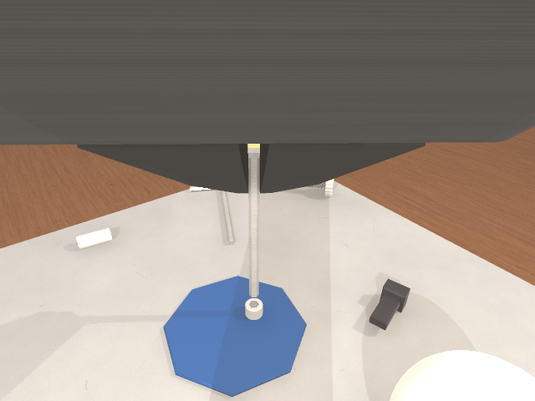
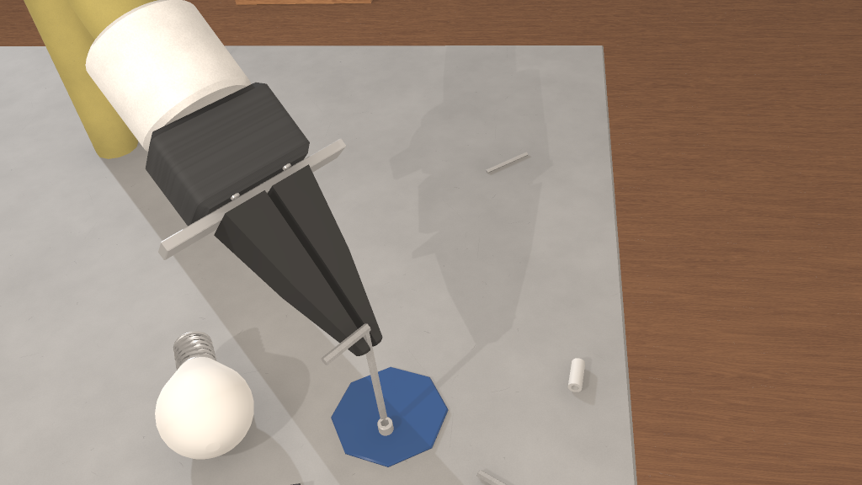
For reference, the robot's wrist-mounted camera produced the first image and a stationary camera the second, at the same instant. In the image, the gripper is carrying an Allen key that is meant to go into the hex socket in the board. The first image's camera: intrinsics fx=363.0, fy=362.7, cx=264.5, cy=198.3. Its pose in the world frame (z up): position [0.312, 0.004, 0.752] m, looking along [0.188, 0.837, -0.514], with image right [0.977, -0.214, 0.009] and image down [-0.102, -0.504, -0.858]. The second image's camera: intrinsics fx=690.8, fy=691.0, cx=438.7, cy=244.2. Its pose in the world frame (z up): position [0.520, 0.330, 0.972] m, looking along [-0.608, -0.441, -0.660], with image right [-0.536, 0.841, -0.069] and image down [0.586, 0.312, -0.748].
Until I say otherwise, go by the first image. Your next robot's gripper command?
It's lined up and straight, so push it straight in.
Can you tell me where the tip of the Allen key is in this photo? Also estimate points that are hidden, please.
(254, 294)
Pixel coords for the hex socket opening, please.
(253, 304)
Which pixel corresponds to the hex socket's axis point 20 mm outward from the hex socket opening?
(253, 276)
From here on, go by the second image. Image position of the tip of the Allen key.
(383, 416)
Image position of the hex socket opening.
(384, 422)
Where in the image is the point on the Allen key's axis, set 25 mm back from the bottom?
(378, 392)
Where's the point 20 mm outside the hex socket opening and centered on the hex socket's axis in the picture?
(380, 404)
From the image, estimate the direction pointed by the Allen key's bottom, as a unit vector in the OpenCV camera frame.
[0.07, 0.74, 0.66]
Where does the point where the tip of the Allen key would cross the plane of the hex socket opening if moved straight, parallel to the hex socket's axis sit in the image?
(384, 423)
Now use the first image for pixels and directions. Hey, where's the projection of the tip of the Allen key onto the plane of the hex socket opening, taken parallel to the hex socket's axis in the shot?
(254, 303)
